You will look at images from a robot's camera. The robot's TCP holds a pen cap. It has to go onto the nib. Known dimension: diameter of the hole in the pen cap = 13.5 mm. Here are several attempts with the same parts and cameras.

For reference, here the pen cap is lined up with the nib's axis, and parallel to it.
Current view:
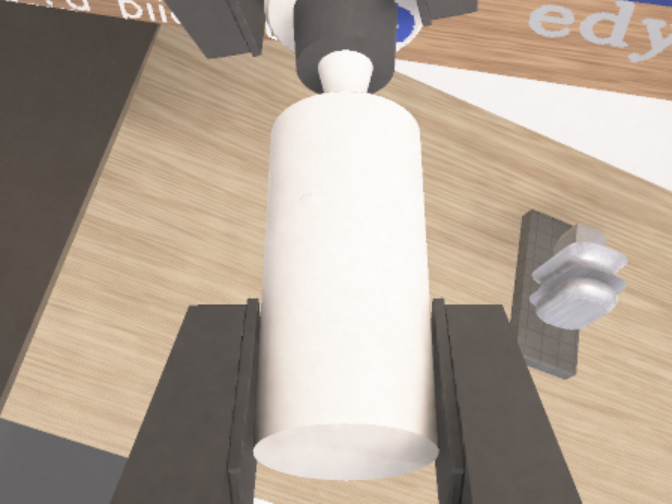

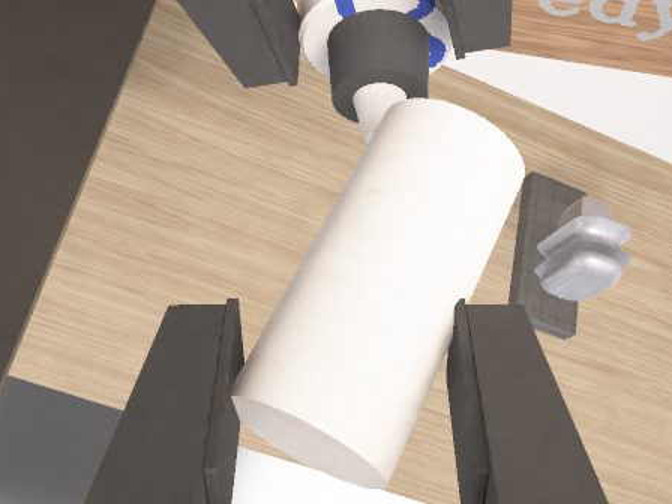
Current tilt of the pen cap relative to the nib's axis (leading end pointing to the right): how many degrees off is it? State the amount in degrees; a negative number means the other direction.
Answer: 26
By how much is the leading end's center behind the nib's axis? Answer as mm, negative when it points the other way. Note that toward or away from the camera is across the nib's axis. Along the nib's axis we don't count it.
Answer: -6
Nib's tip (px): (380,139)
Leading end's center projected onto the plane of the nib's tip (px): (449,108)

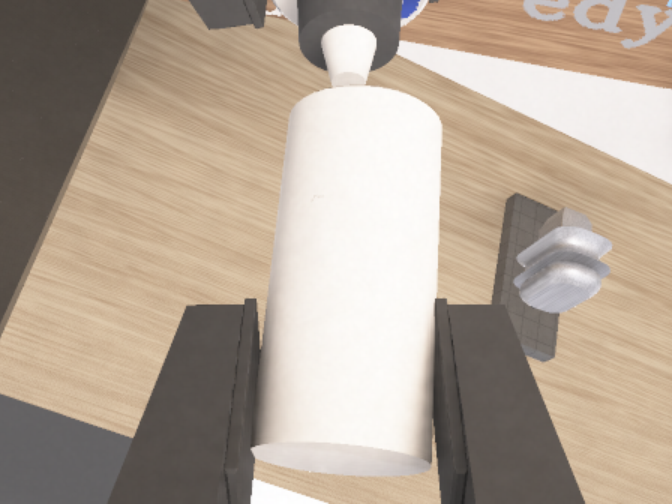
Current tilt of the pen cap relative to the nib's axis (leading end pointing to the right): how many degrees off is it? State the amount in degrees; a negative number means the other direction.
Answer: 4
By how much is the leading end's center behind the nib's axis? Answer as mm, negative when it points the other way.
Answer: 0
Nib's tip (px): (348,82)
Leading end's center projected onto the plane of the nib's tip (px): (365,81)

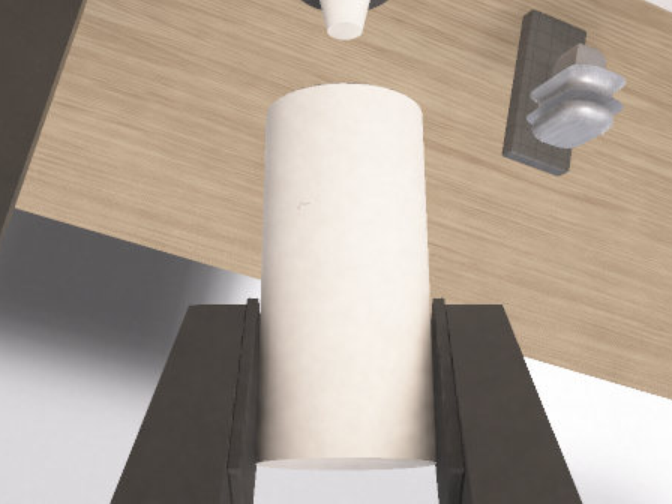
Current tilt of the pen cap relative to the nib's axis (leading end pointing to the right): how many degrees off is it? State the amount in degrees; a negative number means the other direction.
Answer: 0
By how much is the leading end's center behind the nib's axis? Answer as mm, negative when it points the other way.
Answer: 0
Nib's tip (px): (344,31)
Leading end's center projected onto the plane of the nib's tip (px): (344,30)

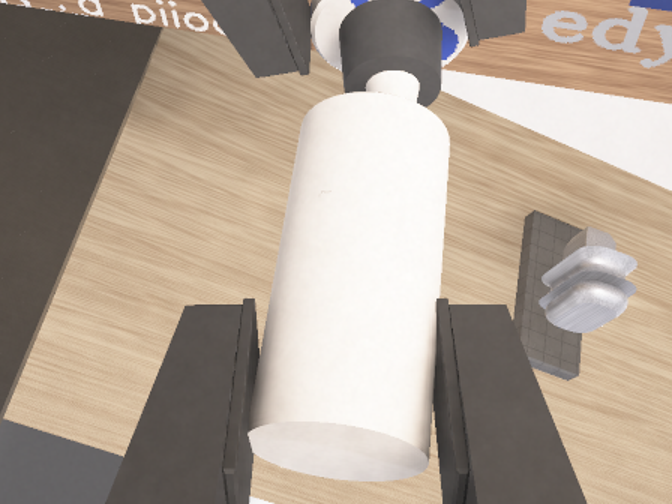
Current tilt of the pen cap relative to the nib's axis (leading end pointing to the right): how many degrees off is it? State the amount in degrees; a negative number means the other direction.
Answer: 7
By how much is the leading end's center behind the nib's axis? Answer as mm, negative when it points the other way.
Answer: -3
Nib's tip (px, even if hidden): (394,126)
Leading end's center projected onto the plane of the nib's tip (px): (374,111)

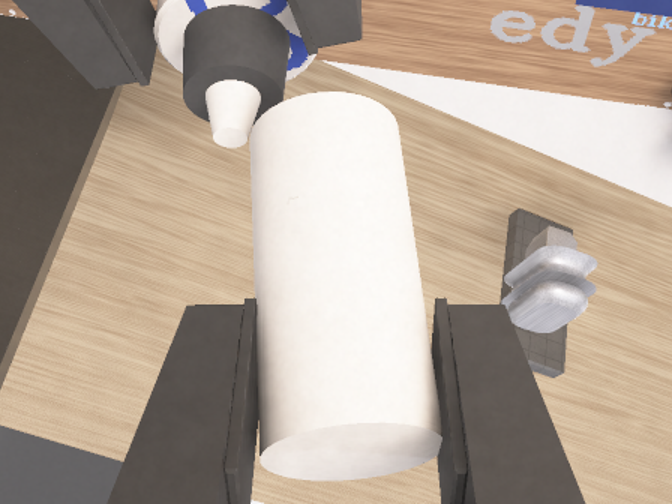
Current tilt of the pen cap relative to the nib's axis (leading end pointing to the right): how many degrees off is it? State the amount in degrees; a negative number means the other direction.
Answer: -4
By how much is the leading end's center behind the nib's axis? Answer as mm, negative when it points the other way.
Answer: -2
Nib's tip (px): (230,137)
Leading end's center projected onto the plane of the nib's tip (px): (324,131)
